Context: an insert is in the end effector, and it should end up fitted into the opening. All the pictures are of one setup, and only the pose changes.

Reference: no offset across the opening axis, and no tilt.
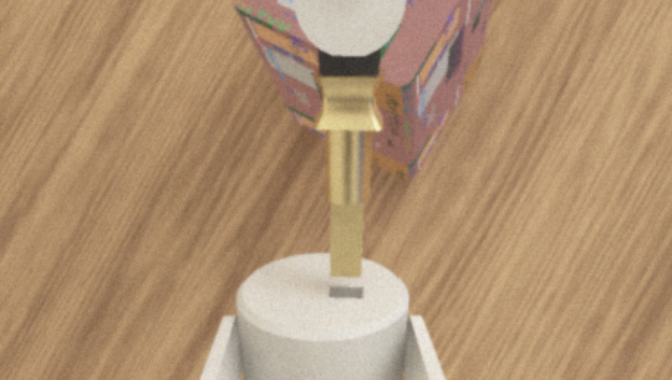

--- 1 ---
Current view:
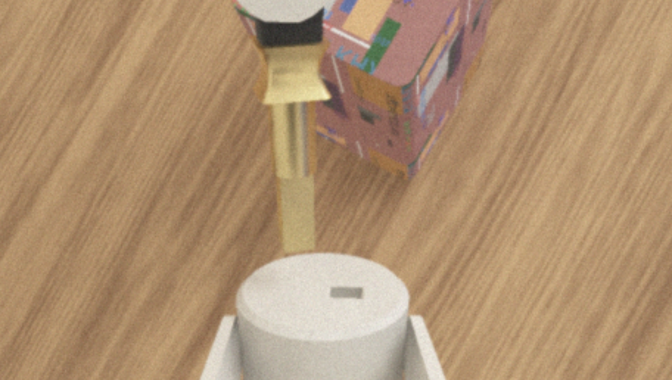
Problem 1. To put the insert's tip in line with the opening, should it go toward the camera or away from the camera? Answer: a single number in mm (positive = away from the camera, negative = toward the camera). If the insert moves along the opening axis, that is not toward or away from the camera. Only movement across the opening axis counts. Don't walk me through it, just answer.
-1
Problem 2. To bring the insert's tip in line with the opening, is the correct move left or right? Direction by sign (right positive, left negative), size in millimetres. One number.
11
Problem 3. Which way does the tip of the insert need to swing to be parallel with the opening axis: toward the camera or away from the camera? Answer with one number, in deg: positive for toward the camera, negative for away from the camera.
4
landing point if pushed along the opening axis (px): (298, 289)
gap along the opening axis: 11 mm

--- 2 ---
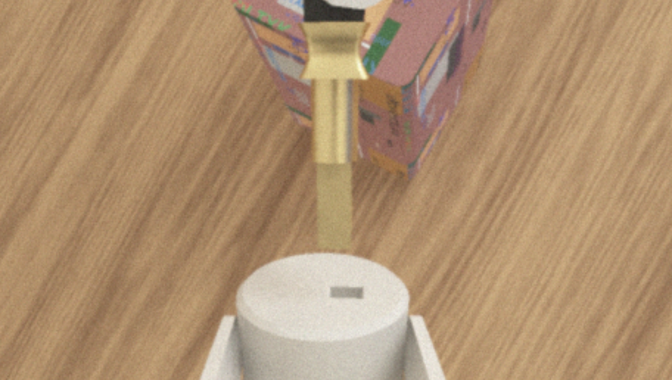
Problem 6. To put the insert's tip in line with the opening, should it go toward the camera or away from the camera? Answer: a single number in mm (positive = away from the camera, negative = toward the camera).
4
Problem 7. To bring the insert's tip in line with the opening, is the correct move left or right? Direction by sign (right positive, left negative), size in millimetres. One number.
3
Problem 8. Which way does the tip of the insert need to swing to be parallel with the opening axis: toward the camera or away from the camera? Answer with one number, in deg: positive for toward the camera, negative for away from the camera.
-9
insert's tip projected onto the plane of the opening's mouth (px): (334, 299)
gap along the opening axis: 13 mm

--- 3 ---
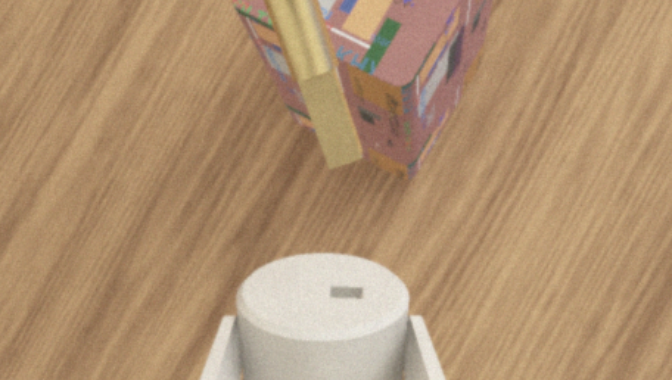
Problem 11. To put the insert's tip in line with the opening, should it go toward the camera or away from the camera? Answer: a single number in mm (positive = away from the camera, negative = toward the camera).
1
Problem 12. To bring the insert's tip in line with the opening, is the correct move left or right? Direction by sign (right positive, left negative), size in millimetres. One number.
0
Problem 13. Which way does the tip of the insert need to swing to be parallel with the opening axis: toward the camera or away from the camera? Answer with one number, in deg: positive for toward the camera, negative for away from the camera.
-1
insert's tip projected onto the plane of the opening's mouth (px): (344, 294)
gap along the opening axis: 31 mm

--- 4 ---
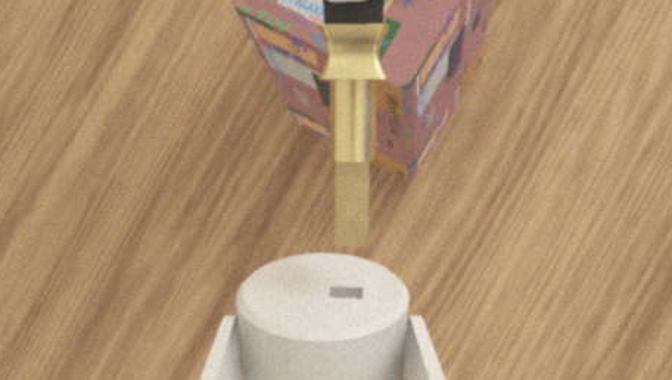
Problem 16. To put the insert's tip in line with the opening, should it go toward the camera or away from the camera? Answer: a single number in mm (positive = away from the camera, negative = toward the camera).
2
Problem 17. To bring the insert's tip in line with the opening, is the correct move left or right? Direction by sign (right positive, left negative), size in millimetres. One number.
-1
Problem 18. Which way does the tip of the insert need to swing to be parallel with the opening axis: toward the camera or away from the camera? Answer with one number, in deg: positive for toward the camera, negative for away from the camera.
-11
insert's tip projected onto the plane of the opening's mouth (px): (350, 294)
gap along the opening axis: 13 mm

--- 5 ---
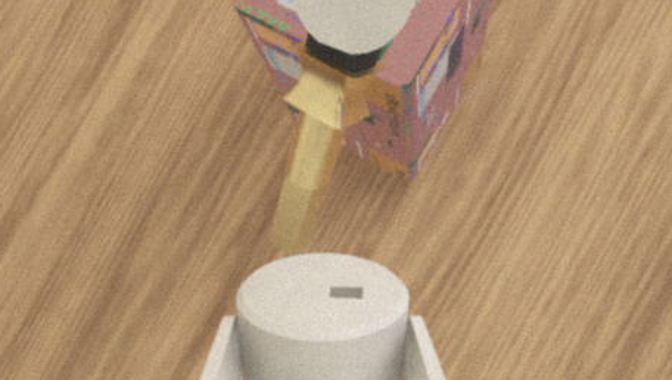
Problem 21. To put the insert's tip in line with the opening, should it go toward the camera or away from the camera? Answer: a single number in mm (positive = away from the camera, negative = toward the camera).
-1
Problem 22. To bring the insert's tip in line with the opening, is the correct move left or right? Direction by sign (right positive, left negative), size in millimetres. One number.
13
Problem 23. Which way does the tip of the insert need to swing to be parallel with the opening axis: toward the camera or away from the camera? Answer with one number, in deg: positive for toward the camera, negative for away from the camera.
13
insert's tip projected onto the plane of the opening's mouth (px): (289, 290)
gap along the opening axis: 11 mm

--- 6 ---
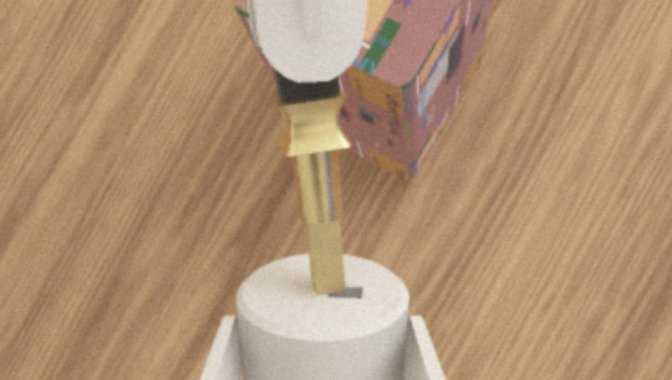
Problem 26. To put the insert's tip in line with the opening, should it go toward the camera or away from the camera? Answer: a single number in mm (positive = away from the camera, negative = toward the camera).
0
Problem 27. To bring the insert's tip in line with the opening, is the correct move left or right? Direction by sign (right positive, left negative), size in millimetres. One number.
4
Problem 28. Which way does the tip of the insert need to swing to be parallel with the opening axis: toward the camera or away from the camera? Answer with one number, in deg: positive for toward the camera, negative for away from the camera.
0
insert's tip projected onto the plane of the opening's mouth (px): (329, 290)
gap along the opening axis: 1 mm

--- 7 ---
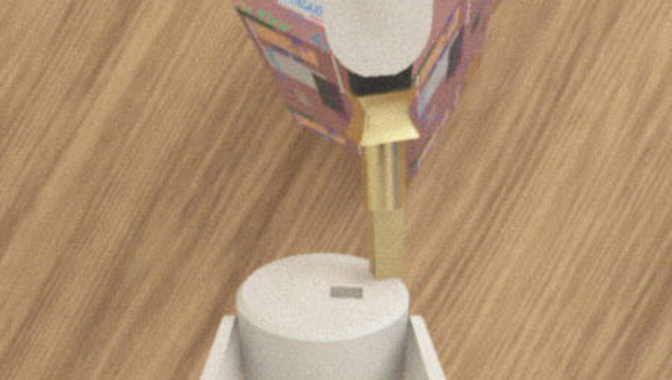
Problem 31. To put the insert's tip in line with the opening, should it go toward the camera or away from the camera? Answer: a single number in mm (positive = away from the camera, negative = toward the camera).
-7
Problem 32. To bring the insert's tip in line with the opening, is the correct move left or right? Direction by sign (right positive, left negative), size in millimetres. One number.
-9
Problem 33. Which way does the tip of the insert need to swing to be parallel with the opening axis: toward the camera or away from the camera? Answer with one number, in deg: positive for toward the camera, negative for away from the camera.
1
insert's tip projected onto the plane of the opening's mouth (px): (386, 277)
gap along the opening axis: 1 mm
